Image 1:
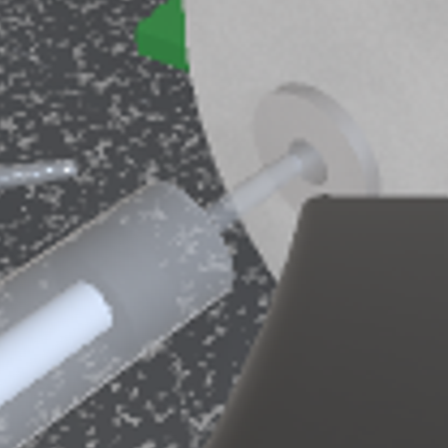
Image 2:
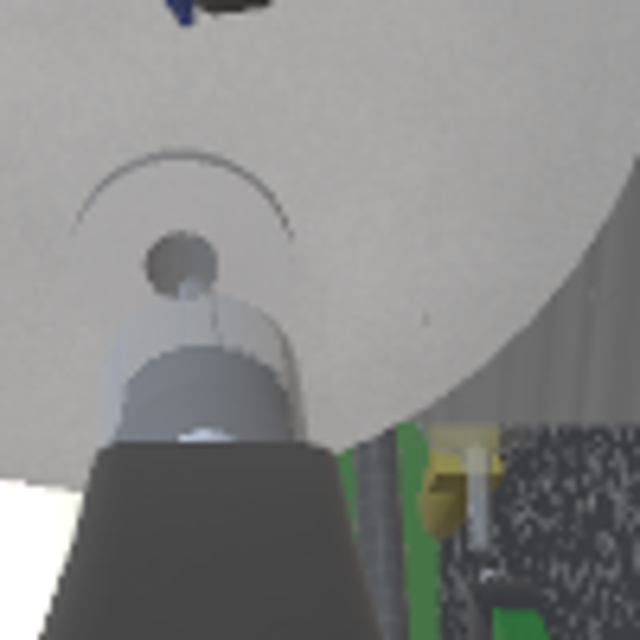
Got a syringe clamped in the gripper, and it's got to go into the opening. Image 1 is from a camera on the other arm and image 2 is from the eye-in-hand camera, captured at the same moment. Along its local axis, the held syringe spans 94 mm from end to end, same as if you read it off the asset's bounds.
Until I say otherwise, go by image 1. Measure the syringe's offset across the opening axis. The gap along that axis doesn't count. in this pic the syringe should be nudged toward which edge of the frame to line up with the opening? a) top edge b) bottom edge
b
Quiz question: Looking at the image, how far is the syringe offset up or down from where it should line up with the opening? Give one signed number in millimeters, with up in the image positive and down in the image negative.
+0.9 mm
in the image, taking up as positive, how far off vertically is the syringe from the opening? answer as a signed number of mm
+0.9 mm
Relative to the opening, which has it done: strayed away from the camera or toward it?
away
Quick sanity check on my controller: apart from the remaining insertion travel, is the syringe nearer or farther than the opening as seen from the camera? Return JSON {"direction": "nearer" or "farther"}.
{"direction": "farther"}
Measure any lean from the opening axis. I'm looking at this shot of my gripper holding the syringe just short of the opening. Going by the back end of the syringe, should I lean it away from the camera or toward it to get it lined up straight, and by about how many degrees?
Toward the camera, 2°
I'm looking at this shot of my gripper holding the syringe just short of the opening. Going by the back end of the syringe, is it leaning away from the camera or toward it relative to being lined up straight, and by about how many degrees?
Away from the camera, 2°
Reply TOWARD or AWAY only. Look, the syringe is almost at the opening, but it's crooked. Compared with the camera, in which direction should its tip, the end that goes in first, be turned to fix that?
AWAY
